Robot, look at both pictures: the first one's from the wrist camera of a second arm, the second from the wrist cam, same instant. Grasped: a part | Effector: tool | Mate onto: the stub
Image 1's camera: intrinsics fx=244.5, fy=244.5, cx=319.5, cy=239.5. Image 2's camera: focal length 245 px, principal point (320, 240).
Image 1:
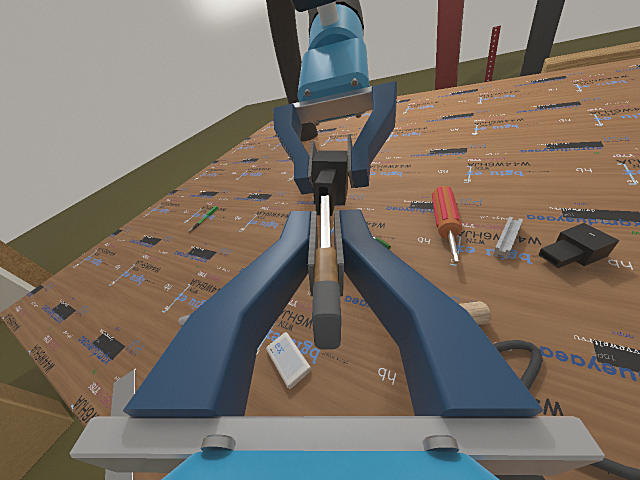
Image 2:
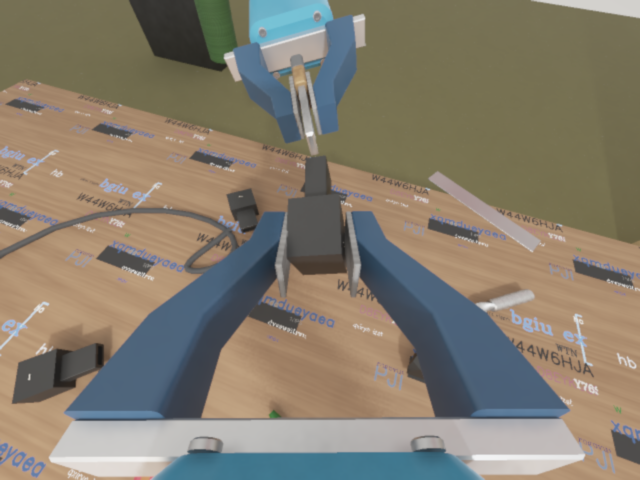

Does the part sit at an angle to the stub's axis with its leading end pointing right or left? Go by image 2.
Right
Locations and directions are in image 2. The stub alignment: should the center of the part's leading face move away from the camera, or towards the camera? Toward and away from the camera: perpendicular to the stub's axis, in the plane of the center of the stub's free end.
Towards
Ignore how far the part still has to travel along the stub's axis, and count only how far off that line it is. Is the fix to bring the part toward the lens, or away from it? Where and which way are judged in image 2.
Toward the lens, 3.2 mm.
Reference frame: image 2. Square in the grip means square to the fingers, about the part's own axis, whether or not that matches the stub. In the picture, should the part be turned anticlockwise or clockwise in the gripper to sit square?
clockwise
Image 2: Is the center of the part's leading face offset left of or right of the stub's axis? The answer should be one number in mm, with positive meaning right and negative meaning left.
1.1
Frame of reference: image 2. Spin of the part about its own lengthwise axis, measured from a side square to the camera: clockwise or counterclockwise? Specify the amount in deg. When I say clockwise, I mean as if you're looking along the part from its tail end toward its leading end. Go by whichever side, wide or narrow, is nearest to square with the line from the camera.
9.7° counterclockwise
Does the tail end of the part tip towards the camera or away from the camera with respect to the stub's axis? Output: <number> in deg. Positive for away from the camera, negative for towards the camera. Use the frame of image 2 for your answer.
5.2
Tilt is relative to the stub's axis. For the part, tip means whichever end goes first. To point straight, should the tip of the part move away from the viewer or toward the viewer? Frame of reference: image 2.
away
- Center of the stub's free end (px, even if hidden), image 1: (325, 207)
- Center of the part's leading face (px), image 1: (323, 200)
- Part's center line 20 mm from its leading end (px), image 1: (328, 185)
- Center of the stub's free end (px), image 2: (312, 145)
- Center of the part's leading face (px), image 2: (319, 169)
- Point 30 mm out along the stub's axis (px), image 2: (321, 195)
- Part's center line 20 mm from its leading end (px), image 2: (319, 207)
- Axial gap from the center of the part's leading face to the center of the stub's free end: 12.7 mm
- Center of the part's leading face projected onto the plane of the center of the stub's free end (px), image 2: (315, 150)
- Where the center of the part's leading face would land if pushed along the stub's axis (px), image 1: (323, 213)
